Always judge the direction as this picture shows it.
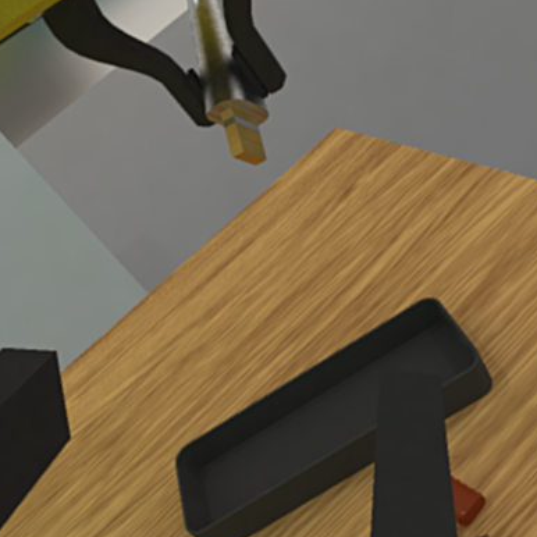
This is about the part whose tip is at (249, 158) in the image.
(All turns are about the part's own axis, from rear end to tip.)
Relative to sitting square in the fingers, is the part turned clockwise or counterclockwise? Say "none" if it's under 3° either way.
Counterclockwise
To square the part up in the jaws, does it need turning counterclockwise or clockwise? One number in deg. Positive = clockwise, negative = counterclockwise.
7
